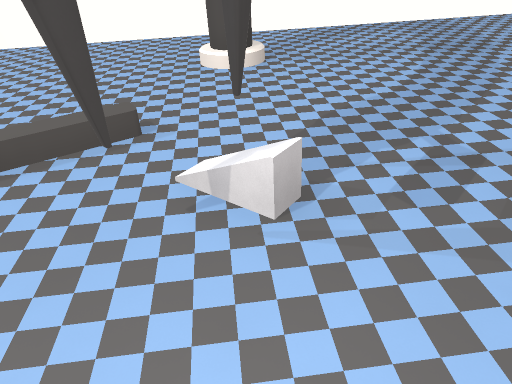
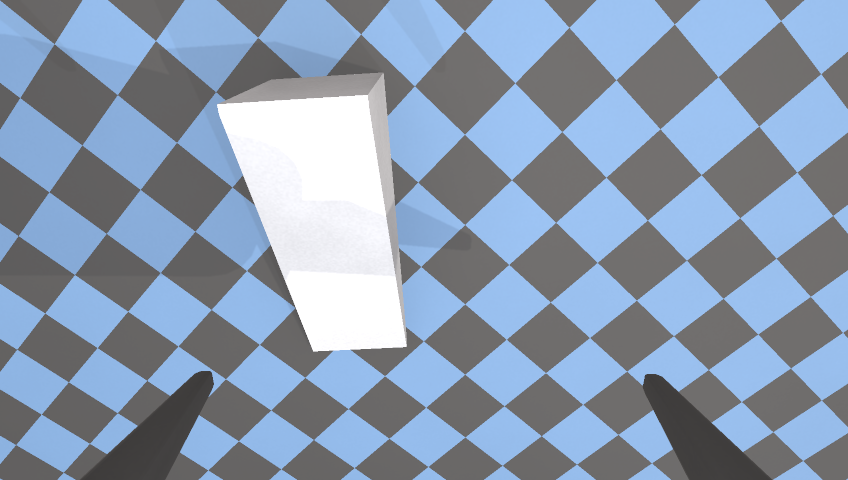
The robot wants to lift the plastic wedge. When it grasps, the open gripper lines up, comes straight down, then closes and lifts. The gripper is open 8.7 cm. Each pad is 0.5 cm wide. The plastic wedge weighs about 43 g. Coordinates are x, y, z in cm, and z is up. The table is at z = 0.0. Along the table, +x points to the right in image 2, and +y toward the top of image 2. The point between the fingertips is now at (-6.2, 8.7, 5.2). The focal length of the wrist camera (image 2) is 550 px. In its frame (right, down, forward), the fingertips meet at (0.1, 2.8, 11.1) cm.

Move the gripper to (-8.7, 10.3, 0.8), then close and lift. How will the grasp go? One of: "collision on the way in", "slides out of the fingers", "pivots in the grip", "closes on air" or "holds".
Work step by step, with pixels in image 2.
Open fingertips: (171, 224) and (500, 225)
Their height above the table: 0.8 cm
Way in: clear.
The fingers overlap it by 1.6 cm from their tips.
Width at the pads: 2.8 cm
Once gripped, the pads press on it head-on.
Weight: about 43 g
Center of mass: (333, 199), 0.9 cm horizontally from the middle of where it's gripped
The pads can hold that.
Answer: holds
